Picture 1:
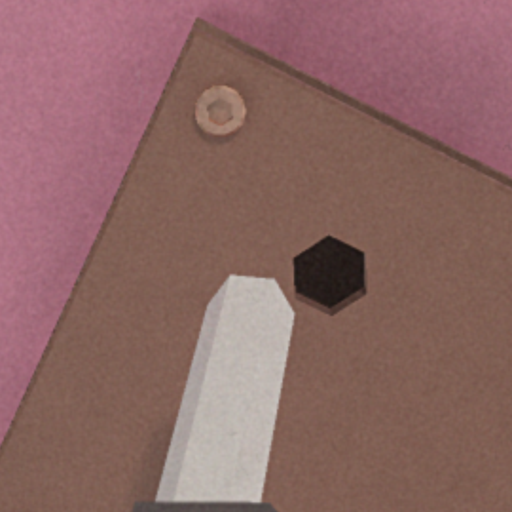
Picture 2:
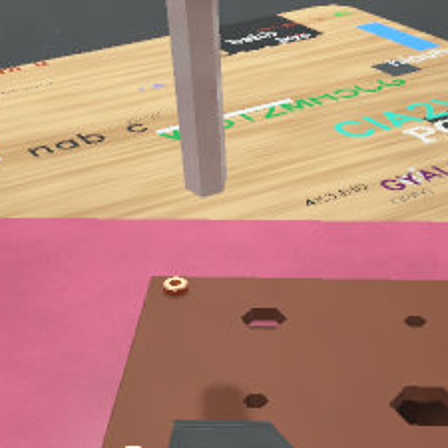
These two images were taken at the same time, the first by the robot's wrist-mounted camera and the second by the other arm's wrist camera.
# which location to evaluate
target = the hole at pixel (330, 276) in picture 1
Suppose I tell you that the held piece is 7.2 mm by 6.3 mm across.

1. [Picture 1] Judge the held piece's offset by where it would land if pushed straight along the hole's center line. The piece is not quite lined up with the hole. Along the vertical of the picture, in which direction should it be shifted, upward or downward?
Downward

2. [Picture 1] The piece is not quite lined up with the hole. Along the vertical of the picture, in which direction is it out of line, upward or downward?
Upward

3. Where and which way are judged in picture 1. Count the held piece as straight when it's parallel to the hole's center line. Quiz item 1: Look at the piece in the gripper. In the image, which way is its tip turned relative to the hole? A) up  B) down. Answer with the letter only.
A

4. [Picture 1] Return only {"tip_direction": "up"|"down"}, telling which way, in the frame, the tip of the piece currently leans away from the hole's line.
{"tip_direction": "up"}

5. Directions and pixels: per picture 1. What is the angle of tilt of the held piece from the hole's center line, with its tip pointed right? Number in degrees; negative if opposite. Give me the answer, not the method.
8

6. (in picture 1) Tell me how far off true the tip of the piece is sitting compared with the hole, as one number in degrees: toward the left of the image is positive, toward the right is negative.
-8°

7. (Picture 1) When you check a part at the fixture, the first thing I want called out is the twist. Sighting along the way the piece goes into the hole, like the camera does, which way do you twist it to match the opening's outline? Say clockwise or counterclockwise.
clockwise

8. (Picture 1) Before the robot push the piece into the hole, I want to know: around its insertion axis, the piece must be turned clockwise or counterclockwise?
Clockwise
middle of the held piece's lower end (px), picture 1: [250, 309]
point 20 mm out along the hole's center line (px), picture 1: [345, 336]
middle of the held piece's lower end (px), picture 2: [206, 182]
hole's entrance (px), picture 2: [263, 318]
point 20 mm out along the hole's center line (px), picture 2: [263, 214]
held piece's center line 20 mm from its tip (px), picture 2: [198, 78]
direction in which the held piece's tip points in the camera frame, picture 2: [0.05, 0.54, 0.84]
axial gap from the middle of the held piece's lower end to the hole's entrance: 26 mm
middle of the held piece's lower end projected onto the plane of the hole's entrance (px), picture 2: [211, 317]
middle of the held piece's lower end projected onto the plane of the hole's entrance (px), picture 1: [247, 236]

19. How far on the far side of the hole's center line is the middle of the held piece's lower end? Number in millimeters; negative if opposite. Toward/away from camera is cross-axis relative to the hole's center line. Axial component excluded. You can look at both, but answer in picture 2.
1

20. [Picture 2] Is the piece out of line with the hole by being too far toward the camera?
No

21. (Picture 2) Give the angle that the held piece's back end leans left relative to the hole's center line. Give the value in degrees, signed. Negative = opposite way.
1
